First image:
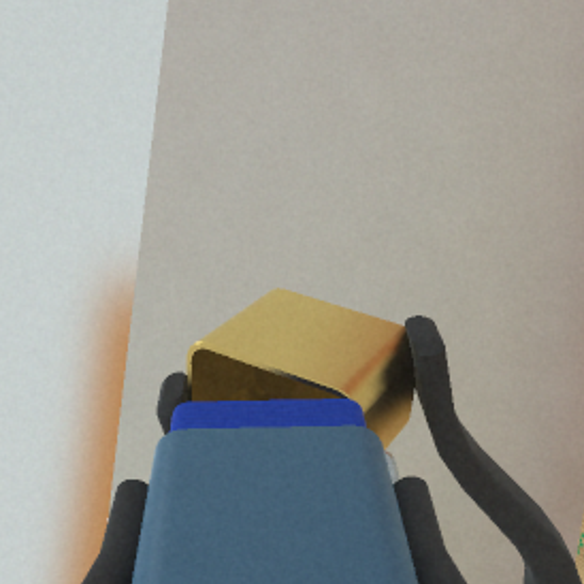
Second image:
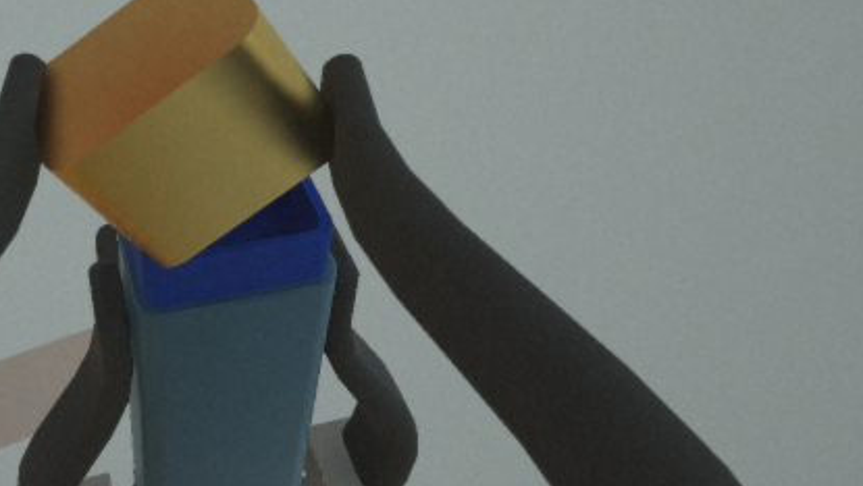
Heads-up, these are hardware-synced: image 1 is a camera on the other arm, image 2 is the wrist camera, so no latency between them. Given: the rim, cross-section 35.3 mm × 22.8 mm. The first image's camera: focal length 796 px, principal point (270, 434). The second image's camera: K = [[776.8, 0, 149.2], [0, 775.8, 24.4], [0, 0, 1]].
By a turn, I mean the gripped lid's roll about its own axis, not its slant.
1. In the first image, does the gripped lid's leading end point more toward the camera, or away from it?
Toward

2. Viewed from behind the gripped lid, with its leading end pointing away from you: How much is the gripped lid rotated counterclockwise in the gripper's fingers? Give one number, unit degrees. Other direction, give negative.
+20

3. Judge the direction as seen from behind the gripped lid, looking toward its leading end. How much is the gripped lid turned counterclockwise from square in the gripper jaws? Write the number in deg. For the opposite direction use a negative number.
+20
